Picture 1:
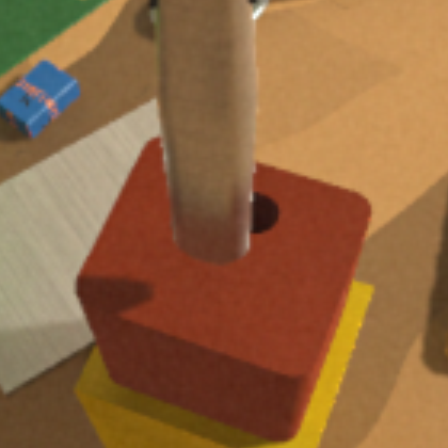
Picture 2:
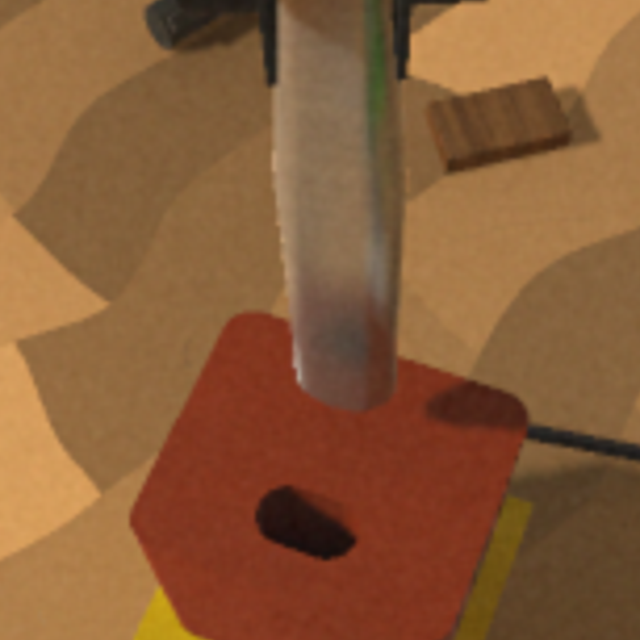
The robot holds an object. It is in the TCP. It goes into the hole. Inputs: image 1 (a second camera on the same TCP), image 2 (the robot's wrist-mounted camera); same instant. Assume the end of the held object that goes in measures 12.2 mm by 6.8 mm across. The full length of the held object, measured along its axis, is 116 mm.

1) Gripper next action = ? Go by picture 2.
Turn the object 6° clockwise, as seen from its rear end. Shift the object 6 mm left and 13 mm towards the camera. Then guide it straight in.
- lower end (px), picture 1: (211, 252)
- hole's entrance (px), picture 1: (241, 208)
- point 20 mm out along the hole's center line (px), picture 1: (243, 134)
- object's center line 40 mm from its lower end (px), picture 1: (205, 70)
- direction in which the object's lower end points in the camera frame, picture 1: [0.04, 0.36, 0.93]
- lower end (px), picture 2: (347, 395)
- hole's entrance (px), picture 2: (307, 522)
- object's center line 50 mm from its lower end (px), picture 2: (336, 60)
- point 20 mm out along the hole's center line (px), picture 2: (299, 447)
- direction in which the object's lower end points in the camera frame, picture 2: [0.04, 0.36, 0.93]
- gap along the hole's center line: 8 mm
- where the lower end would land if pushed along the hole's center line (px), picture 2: (347, 427)
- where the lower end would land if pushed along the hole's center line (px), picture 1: (212, 276)

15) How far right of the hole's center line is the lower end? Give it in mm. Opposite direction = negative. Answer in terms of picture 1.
-5
